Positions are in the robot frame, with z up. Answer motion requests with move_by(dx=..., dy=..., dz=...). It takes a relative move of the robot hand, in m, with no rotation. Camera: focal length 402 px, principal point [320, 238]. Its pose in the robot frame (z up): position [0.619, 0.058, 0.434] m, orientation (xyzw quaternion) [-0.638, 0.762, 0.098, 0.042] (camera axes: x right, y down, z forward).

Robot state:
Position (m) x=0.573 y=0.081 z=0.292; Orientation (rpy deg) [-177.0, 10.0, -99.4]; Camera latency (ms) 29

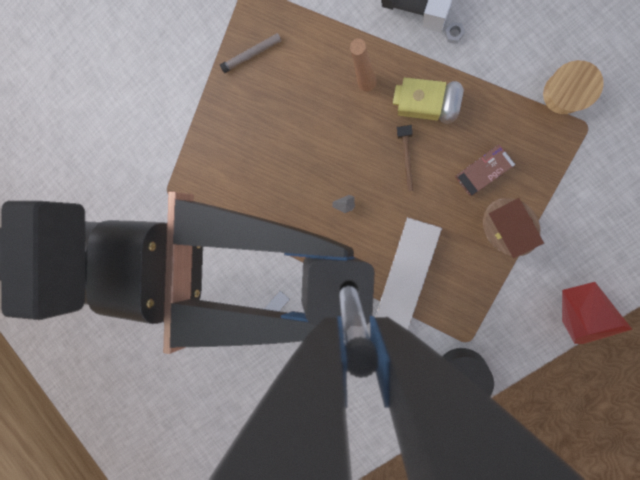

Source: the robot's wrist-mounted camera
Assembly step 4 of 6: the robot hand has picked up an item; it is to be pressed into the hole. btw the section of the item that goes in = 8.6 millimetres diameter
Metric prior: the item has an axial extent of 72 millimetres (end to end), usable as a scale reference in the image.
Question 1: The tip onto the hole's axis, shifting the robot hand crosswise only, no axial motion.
move_by(dx=0.000, dy=-0.002, dz=-0.001)
